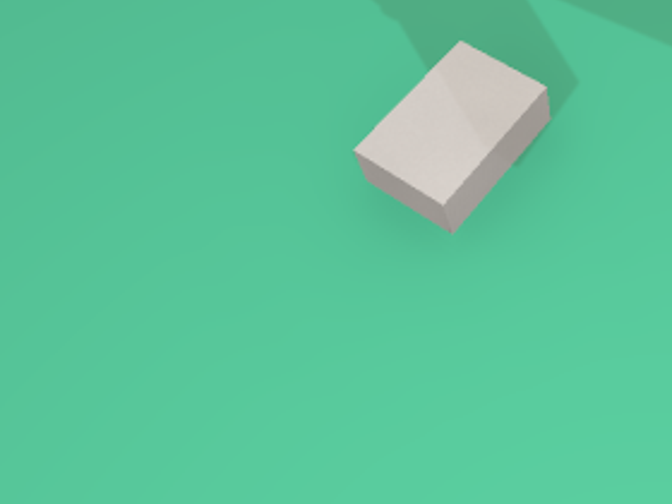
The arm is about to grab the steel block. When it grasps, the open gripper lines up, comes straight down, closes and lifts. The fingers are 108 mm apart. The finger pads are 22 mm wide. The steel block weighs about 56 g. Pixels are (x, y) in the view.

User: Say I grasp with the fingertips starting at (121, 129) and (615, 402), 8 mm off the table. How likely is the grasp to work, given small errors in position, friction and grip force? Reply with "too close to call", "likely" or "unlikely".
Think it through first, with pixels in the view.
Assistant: Way in: clear.
Between the pads: nothing. They close 4 mm to the side of it.
Answer: unlikely
